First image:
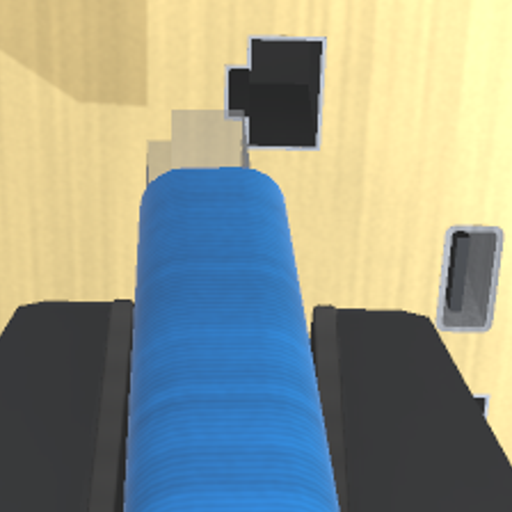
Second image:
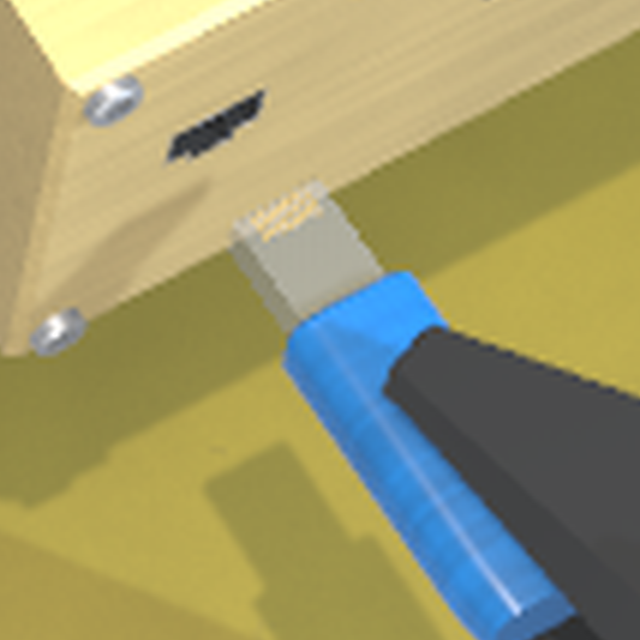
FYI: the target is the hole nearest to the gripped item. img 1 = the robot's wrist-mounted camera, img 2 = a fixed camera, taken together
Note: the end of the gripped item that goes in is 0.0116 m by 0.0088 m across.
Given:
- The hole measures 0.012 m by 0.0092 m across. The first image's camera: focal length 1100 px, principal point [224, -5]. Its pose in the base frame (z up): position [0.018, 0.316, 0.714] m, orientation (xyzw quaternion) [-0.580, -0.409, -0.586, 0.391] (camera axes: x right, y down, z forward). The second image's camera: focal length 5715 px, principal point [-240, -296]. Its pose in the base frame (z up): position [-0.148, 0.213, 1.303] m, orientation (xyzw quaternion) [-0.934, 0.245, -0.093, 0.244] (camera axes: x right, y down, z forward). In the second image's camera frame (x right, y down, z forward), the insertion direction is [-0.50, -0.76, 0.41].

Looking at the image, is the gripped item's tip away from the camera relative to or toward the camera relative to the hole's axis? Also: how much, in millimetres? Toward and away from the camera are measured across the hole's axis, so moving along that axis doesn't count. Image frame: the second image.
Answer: away, 8 mm
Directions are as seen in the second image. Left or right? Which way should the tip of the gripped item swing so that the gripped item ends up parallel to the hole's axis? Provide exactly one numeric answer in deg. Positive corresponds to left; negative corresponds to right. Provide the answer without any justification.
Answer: -1
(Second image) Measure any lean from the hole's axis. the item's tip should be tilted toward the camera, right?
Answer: yes
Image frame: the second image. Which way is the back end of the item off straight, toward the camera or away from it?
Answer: Toward the camera, by 3°.
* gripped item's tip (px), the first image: [206, 162]
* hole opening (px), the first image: [284, 94]
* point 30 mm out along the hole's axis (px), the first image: [298, 268]
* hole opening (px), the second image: [215, 126]
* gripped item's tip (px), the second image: [272, 213]
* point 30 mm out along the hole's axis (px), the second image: [359, 341]
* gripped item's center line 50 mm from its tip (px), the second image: [519, 566]
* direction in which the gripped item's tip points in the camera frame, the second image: [-0.50, -0.73, 0.46]
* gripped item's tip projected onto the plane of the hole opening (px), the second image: [227, 145]
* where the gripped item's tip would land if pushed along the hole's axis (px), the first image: [209, 115]
